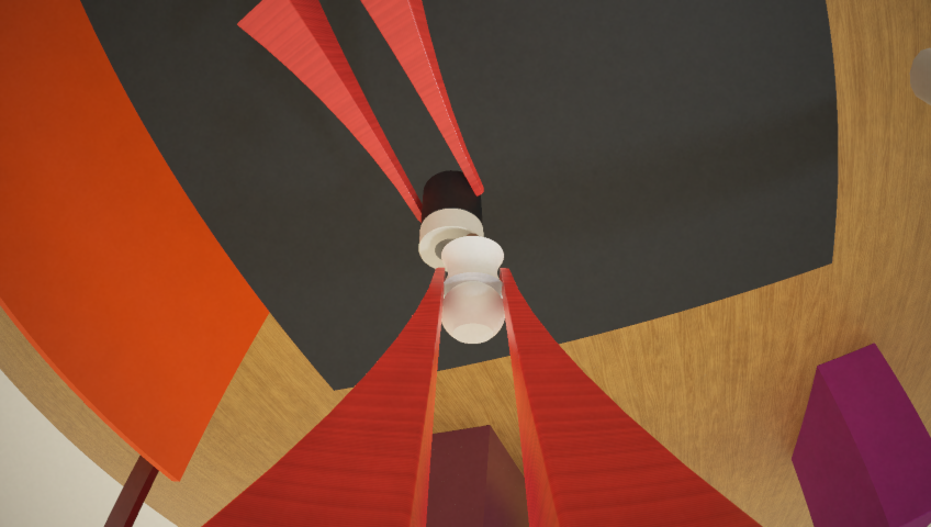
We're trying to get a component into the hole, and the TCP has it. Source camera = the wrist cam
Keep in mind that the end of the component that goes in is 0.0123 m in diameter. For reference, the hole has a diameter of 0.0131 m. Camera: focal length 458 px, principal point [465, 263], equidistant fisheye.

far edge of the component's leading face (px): [472, 242]
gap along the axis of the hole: 1.0 mm
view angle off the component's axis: 48°
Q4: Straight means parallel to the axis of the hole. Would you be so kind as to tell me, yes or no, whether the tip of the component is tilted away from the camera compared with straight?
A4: No
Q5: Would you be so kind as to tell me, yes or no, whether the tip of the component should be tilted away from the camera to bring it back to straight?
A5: Yes
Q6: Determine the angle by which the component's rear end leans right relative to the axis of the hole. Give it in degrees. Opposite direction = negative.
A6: -1
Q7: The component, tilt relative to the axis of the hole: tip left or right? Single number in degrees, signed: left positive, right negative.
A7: -1
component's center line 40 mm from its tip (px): [472, 331]
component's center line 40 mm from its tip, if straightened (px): [475, 326]
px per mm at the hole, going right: 2.6
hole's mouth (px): [451, 250]
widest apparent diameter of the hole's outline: 34 px
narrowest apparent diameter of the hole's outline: 23 px
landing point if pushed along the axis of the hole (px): [472, 235]
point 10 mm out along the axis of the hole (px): [451, 270]
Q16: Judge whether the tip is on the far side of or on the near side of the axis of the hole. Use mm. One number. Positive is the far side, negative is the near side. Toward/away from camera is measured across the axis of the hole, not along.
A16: -7.7
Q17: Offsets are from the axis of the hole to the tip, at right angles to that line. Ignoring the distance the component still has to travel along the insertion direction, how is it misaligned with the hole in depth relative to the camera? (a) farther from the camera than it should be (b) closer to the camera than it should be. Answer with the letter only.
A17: b
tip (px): [472, 237]
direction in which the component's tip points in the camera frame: [0.01, -0.78, 0.63]
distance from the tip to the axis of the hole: 11.1 mm
